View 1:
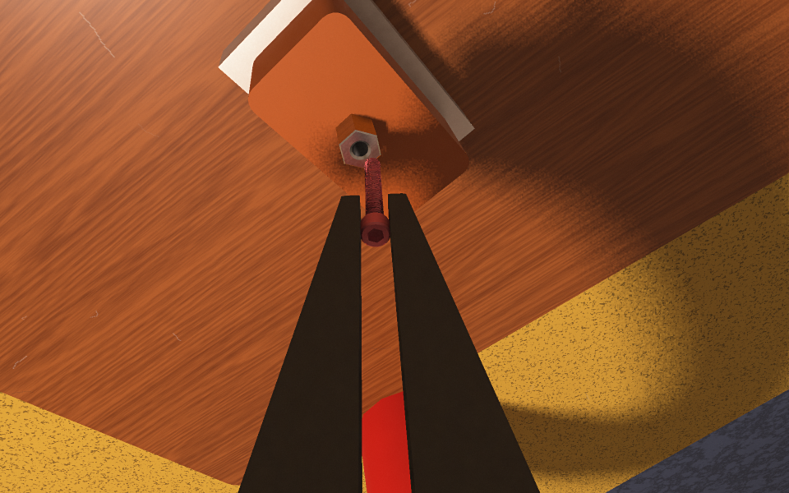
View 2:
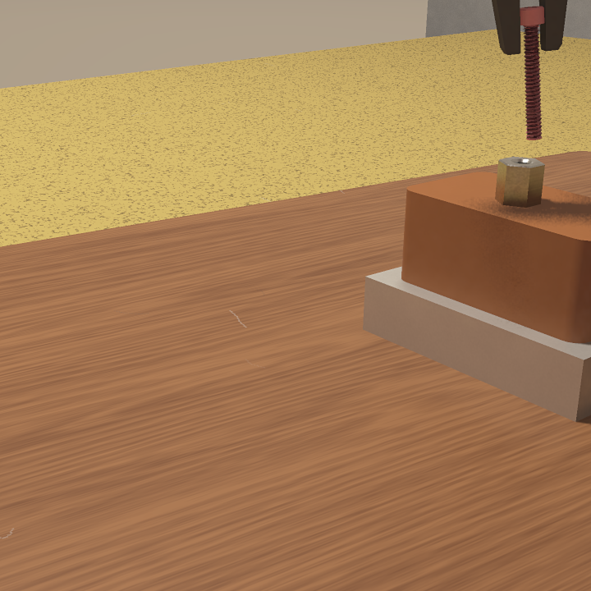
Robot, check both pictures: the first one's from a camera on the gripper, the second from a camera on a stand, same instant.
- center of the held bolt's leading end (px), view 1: (372, 164)
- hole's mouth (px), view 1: (360, 150)
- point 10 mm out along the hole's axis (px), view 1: (364, 165)
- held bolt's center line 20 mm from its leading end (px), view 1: (373, 196)
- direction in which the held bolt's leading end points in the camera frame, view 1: [-0.05, -0.58, 0.81]
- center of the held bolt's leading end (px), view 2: (534, 138)
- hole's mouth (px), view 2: (521, 161)
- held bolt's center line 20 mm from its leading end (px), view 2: (532, 73)
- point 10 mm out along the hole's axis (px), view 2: (524, 129)
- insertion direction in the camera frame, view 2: [-0.02, 0.93, 0.35]
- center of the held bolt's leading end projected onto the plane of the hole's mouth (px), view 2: (531, 162)
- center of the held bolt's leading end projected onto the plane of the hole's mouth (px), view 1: (369, 153)
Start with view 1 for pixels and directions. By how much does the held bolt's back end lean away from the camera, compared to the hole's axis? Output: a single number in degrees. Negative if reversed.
-4
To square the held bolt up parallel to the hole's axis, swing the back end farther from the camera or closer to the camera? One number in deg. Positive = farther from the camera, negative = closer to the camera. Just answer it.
4
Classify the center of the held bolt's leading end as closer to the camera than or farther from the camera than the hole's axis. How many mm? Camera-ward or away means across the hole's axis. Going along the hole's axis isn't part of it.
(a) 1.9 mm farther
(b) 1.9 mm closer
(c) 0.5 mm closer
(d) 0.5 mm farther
a
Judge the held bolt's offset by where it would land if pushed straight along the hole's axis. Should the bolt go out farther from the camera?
No
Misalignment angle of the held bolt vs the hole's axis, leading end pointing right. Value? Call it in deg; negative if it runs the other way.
6
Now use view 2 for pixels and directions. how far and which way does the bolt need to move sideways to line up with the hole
3.1 mm left
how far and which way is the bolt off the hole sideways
3.1 mm right
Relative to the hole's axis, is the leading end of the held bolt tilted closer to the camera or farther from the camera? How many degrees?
1° closer
